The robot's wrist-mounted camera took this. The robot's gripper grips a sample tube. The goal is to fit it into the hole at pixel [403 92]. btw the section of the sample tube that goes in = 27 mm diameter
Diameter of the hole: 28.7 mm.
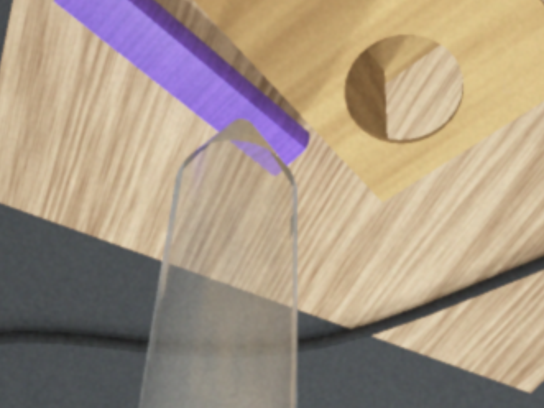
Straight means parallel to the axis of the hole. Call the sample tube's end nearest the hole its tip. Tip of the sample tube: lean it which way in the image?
Right
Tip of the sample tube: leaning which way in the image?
Left
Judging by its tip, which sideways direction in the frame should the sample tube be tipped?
Right
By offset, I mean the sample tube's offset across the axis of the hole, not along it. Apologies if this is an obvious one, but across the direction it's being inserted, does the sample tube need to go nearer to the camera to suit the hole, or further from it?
nearer
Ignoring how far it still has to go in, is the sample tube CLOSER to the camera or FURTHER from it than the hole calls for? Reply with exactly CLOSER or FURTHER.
FURTHER
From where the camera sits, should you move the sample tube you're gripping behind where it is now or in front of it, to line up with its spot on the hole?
In front
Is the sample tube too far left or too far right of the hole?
left
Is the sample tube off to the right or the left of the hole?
It's off to the left.
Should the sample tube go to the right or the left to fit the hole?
It should go to the right.
